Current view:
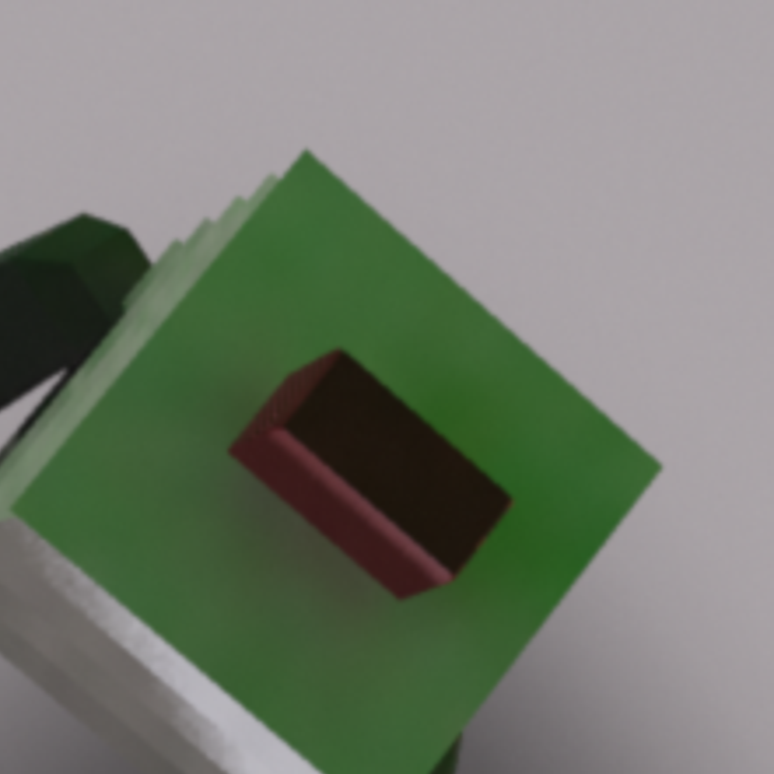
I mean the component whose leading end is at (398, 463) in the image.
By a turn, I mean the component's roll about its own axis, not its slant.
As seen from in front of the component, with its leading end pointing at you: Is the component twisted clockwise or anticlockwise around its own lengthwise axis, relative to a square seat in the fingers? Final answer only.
Anticlockwise
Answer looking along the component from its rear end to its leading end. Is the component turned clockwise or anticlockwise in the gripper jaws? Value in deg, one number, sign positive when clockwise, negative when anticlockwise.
+16
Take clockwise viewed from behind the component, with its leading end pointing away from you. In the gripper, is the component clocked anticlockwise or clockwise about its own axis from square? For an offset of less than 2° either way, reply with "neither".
Clockwise
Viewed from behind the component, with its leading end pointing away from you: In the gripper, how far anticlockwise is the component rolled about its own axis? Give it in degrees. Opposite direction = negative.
-16
